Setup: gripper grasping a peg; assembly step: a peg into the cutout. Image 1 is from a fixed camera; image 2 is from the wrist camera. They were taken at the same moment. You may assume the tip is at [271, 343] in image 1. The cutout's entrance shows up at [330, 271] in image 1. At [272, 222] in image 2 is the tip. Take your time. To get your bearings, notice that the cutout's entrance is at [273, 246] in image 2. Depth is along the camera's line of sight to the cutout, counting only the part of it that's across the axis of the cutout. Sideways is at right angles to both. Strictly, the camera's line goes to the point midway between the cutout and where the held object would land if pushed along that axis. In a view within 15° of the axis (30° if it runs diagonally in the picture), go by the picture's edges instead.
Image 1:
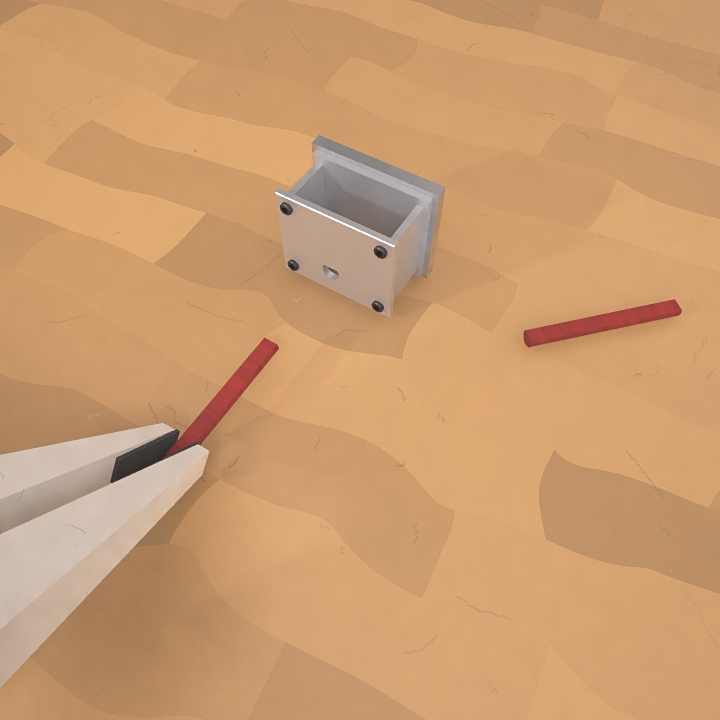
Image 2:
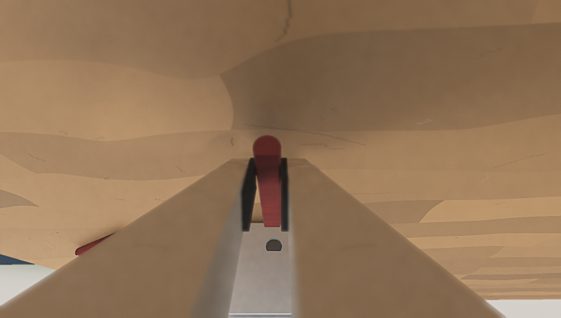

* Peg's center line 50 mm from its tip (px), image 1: [189, 441]
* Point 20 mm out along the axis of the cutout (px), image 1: [304, 303]
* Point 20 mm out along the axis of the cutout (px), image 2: [273, 236]
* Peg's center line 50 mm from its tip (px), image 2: [269, 176]
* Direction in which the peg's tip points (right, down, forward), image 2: [0.00, 0.42, 0.91]
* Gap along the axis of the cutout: 43 mm
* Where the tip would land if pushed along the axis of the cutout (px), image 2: [273, 245]
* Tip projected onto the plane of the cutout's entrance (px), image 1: [330, 272]
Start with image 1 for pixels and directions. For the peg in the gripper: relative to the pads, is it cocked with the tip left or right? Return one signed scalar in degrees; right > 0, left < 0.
0
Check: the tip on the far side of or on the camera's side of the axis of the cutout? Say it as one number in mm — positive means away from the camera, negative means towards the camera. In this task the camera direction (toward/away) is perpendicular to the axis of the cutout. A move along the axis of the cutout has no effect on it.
0
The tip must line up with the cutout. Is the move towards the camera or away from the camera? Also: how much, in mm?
0 mm
